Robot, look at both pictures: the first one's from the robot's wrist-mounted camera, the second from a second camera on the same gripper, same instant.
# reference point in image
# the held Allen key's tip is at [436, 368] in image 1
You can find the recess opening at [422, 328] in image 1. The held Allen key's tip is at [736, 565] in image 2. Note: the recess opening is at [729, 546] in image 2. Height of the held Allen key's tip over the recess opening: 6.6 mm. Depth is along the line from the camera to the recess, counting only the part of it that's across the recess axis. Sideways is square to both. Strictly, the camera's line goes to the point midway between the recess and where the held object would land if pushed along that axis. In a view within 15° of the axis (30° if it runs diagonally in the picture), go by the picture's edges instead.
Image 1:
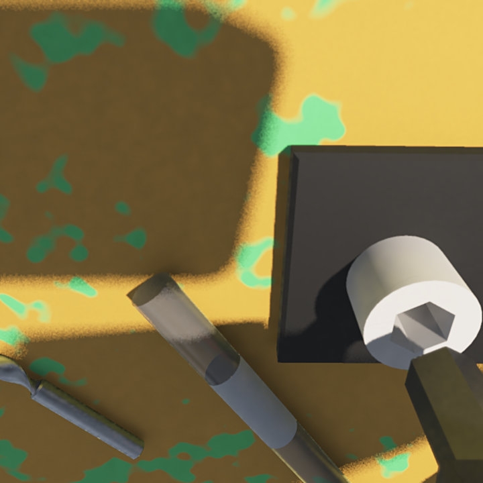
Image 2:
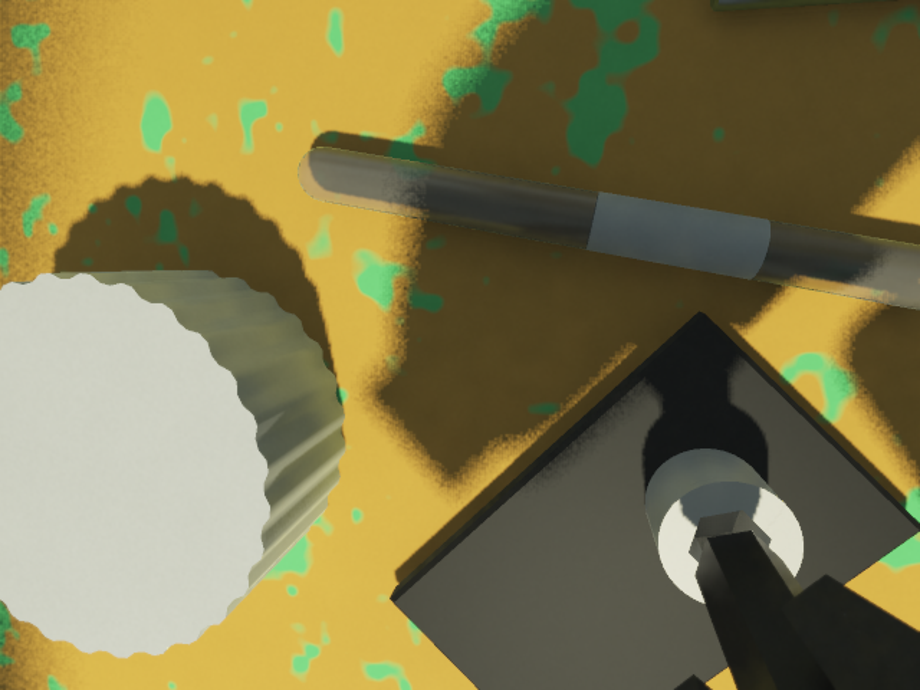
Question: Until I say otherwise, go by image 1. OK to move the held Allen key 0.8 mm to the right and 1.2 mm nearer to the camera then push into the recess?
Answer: Yes. It's already straight, so go ahead.
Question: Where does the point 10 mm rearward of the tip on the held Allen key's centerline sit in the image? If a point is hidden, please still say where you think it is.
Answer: [469, 433]
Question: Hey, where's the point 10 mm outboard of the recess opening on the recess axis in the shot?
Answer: [449, 380]
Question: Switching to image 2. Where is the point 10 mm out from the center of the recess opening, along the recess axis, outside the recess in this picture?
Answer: [755, 591]
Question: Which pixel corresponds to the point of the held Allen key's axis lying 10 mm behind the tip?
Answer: [764, 618]
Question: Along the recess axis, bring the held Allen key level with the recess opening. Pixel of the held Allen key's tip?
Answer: [721, 537]
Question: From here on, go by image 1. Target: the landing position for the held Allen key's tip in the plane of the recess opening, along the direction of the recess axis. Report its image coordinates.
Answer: [419, 335]
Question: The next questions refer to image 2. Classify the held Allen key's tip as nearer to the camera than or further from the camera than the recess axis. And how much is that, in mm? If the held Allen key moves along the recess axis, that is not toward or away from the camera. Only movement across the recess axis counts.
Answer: 1.4 mm nearer
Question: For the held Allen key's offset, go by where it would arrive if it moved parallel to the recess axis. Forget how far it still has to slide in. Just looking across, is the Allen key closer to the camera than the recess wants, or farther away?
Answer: closer
